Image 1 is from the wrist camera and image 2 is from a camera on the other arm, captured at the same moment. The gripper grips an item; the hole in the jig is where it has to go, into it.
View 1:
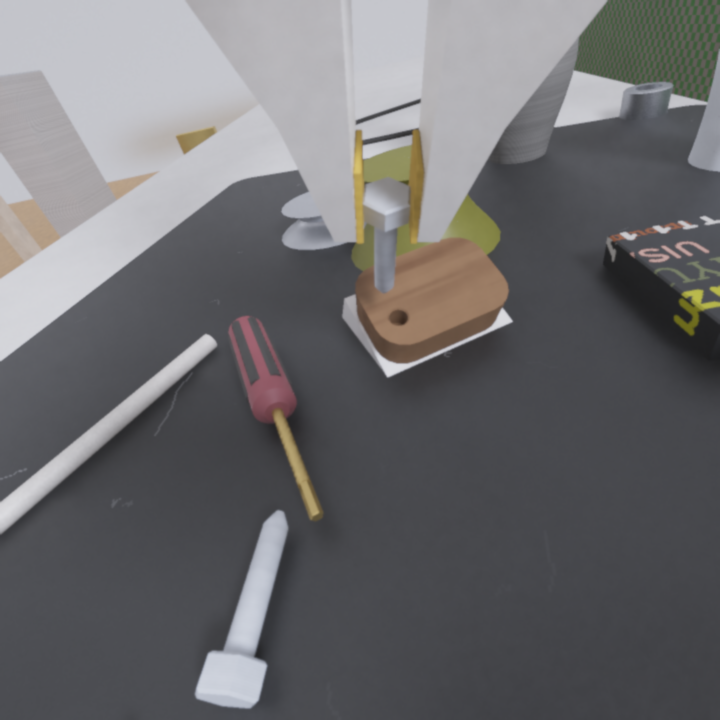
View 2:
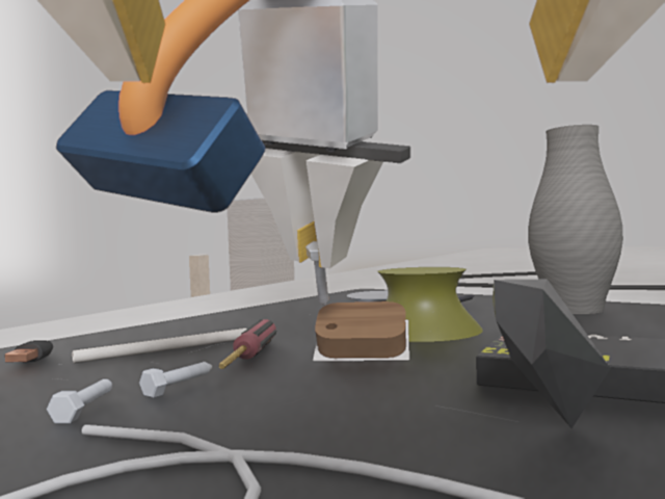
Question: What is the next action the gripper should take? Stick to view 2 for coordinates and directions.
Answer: Move the item 3 mm to the right and 5 mm nearer to the camera. Then push it straight in.
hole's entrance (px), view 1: (398, 316)
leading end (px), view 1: (384, 290)
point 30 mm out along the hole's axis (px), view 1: (404, 252)
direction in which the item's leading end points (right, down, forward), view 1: [0.00, 0.46, 0.89]
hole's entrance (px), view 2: (331, 325)
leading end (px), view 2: (324, 304)
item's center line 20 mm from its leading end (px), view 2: (320, 272)
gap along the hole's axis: 11 mm
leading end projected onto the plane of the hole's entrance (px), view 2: (325, 321)
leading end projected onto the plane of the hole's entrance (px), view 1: (383, 311)
